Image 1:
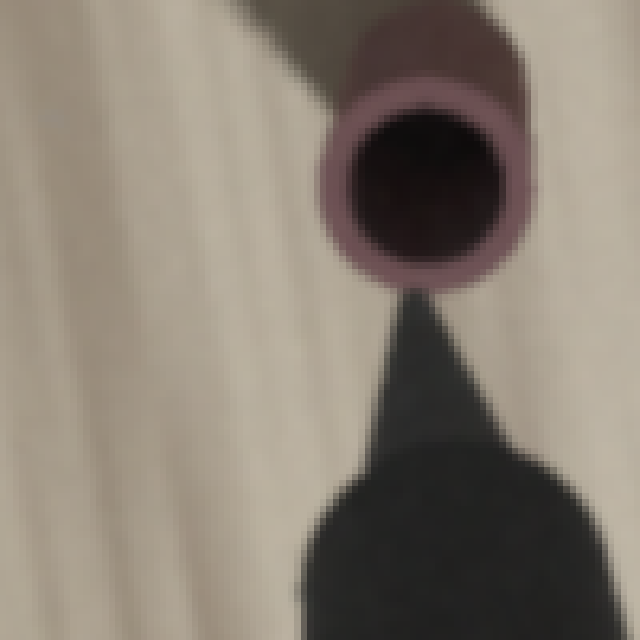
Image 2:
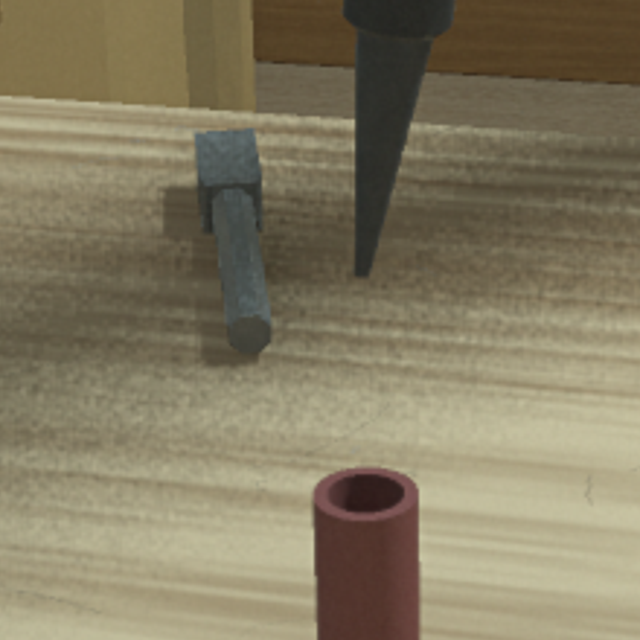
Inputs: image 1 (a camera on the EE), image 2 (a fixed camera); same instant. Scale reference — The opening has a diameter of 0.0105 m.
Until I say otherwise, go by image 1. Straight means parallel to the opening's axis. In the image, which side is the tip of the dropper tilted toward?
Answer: Left

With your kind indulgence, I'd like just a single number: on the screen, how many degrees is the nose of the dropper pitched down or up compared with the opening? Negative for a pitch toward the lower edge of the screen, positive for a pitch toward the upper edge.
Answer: +7°

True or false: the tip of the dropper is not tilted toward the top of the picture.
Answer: False

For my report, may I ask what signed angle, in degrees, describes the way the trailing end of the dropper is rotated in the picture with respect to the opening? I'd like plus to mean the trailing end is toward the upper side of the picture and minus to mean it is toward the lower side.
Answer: -7°
